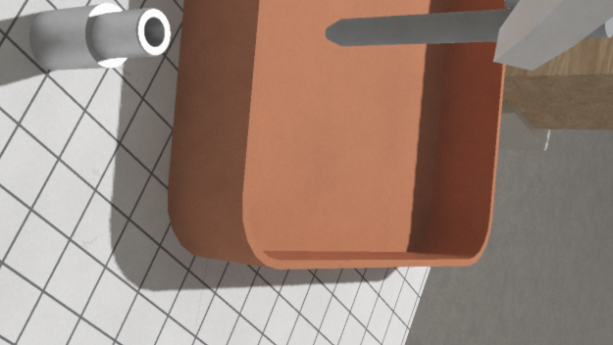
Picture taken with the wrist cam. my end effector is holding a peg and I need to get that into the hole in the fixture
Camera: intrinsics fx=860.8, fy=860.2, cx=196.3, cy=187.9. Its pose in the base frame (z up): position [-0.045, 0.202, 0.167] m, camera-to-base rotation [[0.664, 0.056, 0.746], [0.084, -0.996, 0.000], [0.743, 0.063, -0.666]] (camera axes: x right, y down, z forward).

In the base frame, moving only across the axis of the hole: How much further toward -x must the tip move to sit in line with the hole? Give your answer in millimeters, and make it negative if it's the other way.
2.0
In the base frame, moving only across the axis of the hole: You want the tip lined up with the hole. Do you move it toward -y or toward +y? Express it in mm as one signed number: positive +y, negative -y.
2.4
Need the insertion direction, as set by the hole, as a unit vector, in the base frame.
[0.00, 0.00, -1.00]
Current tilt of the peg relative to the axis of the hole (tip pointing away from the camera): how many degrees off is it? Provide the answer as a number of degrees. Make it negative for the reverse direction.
-0.1
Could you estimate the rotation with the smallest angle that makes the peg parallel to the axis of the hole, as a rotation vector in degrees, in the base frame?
[-1, 0, 0]
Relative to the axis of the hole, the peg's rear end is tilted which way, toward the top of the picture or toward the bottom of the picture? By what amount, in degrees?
1.0 degrees down
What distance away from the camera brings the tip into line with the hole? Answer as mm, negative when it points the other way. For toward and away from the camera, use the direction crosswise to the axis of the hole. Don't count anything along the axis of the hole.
-1.3
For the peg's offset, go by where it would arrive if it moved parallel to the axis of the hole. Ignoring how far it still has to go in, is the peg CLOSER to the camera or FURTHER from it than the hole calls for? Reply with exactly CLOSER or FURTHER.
FURTHER
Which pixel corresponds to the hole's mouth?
[154, 32]
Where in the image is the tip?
[328, 33]
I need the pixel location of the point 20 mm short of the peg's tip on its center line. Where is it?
[429, 28]
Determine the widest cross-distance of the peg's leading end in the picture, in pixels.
13
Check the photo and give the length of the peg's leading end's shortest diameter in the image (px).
7
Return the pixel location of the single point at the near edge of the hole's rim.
[144, 32]
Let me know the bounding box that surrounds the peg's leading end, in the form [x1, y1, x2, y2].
[325, 26, 332, 40]
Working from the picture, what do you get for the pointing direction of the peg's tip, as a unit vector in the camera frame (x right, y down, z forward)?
[-0.75, -0.08, 0.66]
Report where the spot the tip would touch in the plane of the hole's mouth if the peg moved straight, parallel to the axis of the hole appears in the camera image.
[160, 44]
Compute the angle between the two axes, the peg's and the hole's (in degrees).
1.1
